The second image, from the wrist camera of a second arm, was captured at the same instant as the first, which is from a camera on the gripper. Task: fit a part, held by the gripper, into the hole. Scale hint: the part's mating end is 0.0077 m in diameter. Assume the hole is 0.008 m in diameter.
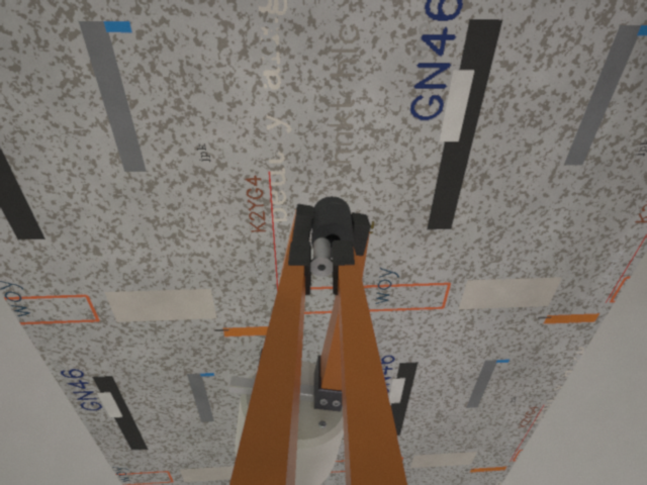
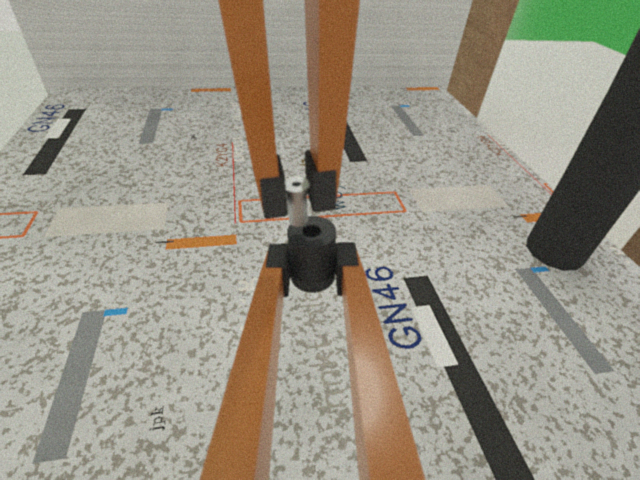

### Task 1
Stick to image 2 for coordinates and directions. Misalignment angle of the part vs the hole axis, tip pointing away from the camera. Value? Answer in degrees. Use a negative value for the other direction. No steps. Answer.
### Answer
0
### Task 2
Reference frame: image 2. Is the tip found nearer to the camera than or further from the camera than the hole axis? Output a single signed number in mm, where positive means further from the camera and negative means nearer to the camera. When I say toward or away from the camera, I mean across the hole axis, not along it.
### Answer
0.6
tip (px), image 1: [321, 244]
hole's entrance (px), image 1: [332, 240]
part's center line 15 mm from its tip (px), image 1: [321, 263]
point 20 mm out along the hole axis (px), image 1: [333, 265]
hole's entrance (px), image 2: [311, 231]
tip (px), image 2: [298, 220]
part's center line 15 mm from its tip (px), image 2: [296, 189]
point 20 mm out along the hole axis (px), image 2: [310, 190]
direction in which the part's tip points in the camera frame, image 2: [0.01, 0.75, 0.67]
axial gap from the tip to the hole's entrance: 5.4 mm
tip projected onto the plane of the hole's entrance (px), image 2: [299, 230]
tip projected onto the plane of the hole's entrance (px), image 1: [322, 238]
